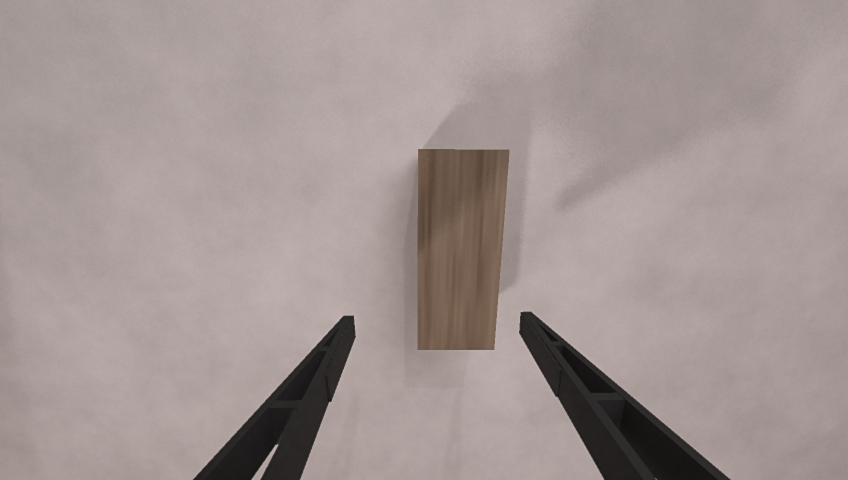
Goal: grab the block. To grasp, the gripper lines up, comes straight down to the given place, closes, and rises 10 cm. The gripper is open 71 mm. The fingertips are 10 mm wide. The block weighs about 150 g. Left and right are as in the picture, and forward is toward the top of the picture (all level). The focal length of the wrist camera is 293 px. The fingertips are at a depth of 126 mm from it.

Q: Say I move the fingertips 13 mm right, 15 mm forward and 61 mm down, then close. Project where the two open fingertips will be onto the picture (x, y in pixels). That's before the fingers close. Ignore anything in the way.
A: (396, 251) and (510, 248)

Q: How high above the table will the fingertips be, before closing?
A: 23 mm

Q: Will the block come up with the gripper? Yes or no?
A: Yes
